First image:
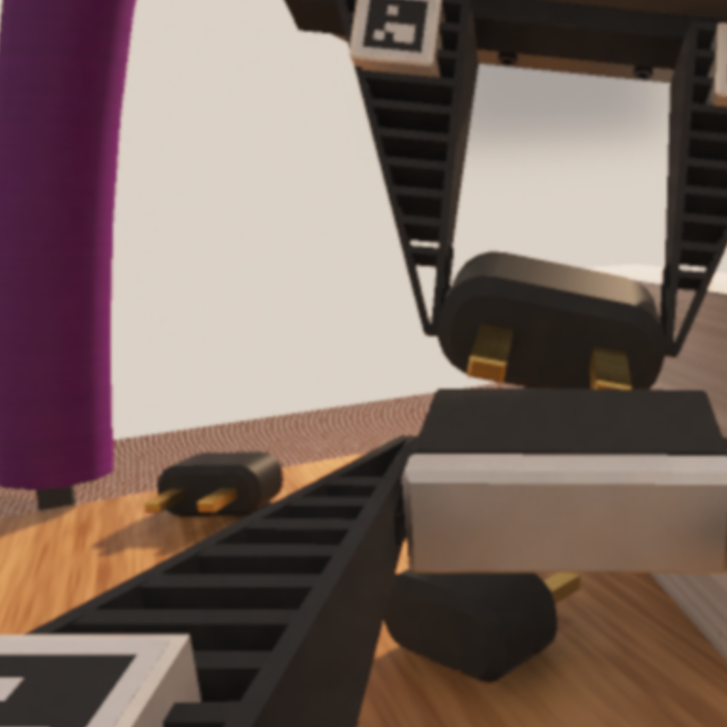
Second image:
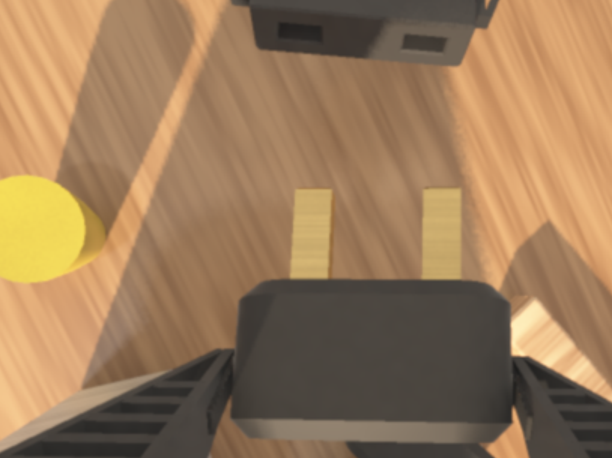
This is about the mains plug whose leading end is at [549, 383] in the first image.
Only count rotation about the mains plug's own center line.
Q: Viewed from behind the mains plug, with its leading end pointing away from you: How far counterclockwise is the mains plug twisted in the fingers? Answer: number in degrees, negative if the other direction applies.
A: +7
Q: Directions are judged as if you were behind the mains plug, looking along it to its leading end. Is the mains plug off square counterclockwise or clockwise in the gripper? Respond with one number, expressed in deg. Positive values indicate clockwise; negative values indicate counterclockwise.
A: -7
